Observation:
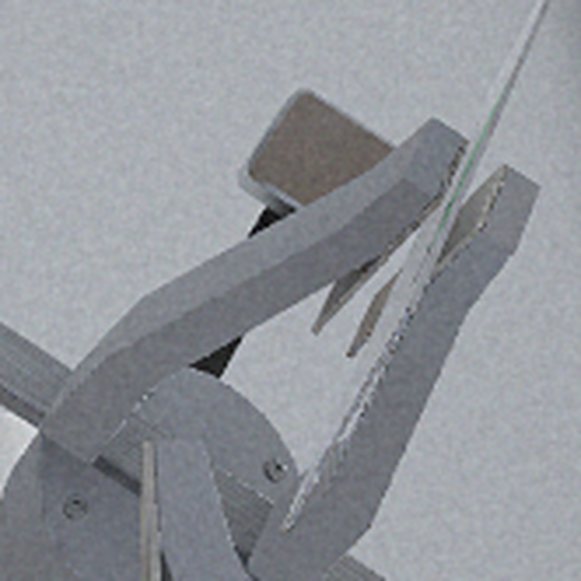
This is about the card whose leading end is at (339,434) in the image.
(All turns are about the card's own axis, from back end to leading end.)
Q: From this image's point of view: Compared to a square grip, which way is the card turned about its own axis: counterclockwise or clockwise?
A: counterclockwise
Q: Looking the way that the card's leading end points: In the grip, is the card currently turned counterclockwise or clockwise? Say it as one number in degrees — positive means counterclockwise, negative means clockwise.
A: -11
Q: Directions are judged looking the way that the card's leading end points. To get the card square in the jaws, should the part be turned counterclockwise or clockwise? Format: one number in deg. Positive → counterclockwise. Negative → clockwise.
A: 11
